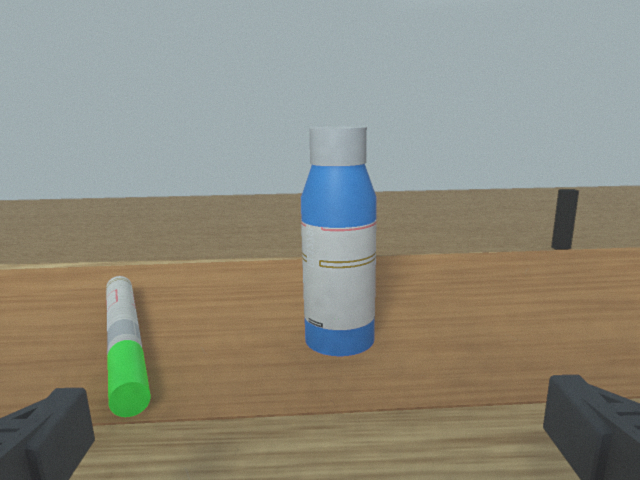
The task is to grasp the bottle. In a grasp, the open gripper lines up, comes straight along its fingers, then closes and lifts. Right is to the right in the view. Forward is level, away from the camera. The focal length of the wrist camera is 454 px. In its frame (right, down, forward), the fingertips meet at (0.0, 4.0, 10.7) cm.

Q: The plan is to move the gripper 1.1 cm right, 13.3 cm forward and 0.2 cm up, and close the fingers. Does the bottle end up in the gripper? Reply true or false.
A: true

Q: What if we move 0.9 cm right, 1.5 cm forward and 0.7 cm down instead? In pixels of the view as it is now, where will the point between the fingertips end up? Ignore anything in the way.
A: (352, 394)

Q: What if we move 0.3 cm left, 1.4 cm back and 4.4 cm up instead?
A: (297, 244)
